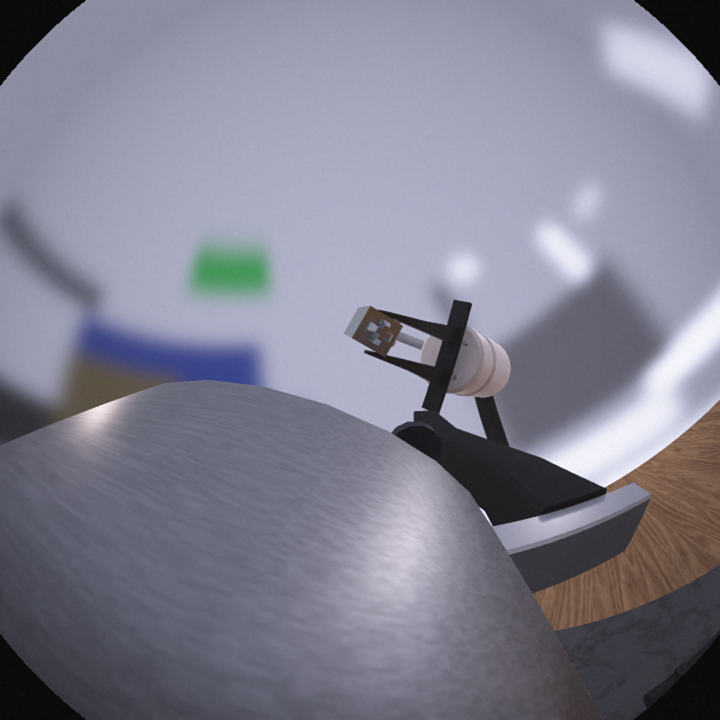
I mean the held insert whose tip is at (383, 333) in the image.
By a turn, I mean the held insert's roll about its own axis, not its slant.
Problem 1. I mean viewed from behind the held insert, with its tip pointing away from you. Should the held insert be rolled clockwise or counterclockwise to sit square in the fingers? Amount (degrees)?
13.7° clockwise
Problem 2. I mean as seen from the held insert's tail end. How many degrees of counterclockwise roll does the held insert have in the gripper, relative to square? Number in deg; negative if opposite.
13.7
